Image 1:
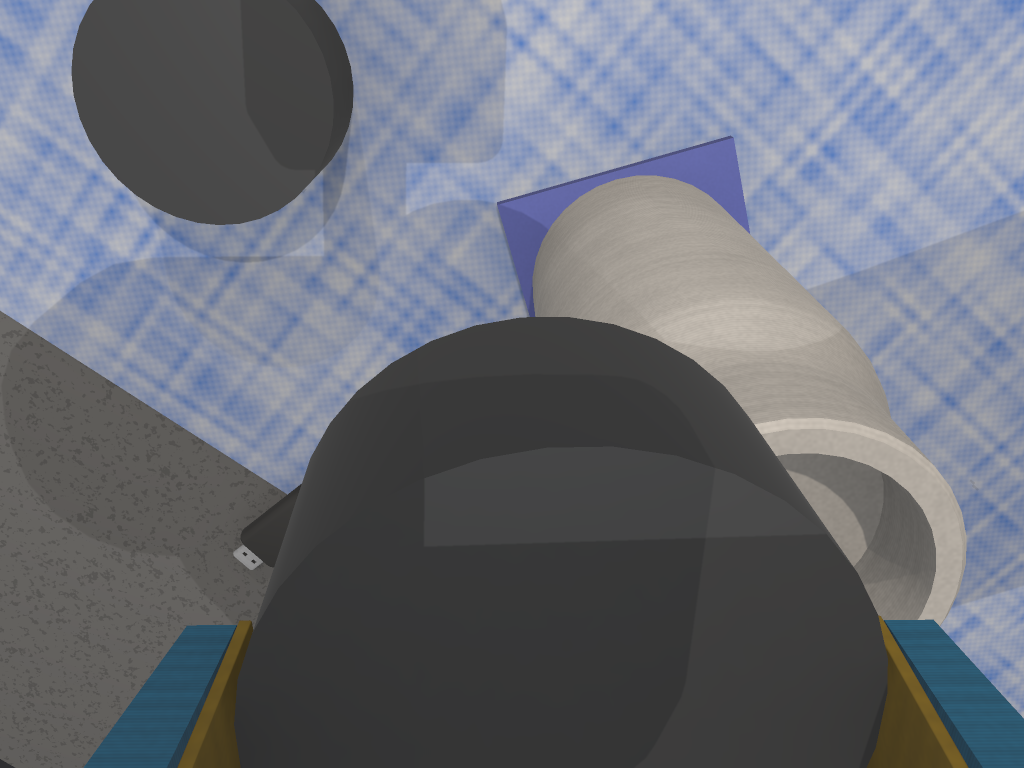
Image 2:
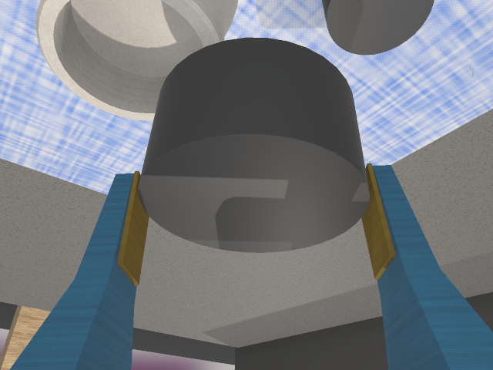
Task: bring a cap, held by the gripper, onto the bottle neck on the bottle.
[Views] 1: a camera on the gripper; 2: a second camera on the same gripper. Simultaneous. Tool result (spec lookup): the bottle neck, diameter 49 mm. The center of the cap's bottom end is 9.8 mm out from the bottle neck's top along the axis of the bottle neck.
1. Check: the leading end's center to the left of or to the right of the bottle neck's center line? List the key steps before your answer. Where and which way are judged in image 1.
Leading end at (538, 542), bottle neck at (783, 585)
Gap along the axis ≈ 9.8 mm
Pushed straight on, it lands at (535, 497)
Its miss has a component of 212.5 px to the left
Scale that way ≈ 7.79 px/mm
Offset = 212.5 / 7.79 = 27.3 mm
=> Left
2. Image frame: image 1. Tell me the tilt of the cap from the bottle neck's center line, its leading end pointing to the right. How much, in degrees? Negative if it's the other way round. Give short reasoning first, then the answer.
Leading end at (538, 542)
20 mm back along its center line: (556, 662)
If it were straight, that would be at (548, 665)
The difference has a component of 8.8 px to the right
At about 10.48 px/mm, that's 8.8 / 10.48 = 0.8 mm
Its rear end leans asin(0.8 / 20) = 2° that way, so its leading end points to the left
=> -2
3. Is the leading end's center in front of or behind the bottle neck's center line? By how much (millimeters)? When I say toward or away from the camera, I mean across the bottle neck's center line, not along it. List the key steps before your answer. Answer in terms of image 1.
Image 1: leading end at (538, 542), bottle neck at (783, 585)
Image 2: leading end at (255, 120), bottle neck at (133, 60)
Let g be the gap along the axis, d the offset away from image 1's camera, and s the offset to the right in image 1
s ≈ -27.3 mm
In image 1 it looks -14.5 mm out along the axis: 0.66 g + 0.74 d + 0.13 s = -14.5
In image 2 it looks 4.6 mm out along the axis: 0.65 g - 0.55 d + 0.53 s = 4.6
Solving: g = 9.6 mm, d = -23.3 mm
=> 23.3 mm in front
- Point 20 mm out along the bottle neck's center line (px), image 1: (836, 697)
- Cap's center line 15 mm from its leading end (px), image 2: (254, 162)
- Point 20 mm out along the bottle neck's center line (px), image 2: (119, 113)
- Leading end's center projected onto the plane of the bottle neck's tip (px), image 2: (254, 97)
